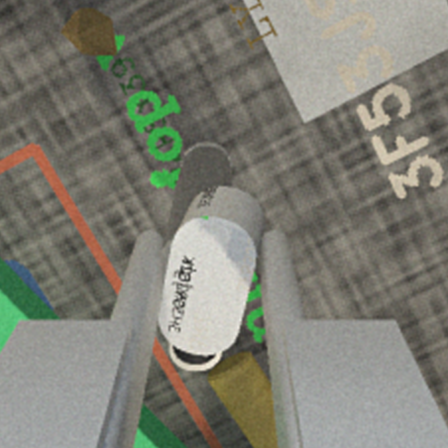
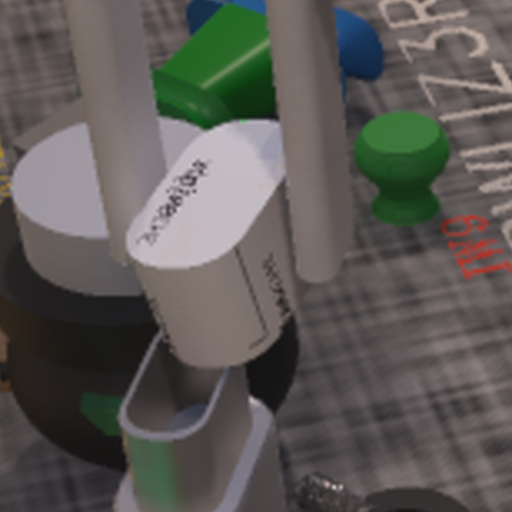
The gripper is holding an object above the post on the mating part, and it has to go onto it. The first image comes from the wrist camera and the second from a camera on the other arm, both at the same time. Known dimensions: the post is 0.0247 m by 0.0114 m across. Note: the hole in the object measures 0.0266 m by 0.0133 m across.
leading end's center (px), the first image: [219, 252]
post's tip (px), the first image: [195, 318]
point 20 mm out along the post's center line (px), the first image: [191, 359]
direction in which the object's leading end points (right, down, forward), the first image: [0.16, -0.43, 0.89]
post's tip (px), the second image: [180, 377]
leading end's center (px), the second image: [250, 293]
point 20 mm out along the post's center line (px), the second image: [157, 245]
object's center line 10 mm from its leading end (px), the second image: [228, 233]
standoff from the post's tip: 2.3 mm
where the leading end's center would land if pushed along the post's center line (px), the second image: [252, 307]
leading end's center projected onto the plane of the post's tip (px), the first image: [219, 249]
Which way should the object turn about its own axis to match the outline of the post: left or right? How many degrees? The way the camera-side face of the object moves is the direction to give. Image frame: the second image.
right, 12 deg
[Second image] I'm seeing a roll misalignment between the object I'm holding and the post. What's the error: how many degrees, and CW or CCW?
12° CW
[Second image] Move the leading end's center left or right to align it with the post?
left
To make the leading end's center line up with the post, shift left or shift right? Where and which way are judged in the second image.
left
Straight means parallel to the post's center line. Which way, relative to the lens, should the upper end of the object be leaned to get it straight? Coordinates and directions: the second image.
Away from the lens
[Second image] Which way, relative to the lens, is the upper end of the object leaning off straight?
Toward the lens
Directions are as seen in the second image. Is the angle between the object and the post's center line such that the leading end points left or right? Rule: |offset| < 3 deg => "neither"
right
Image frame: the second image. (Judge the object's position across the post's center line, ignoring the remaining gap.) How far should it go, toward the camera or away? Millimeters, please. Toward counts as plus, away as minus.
+12.7 mm
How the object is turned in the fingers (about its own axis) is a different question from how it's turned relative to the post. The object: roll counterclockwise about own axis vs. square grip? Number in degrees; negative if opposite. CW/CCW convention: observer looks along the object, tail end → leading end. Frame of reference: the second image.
-12
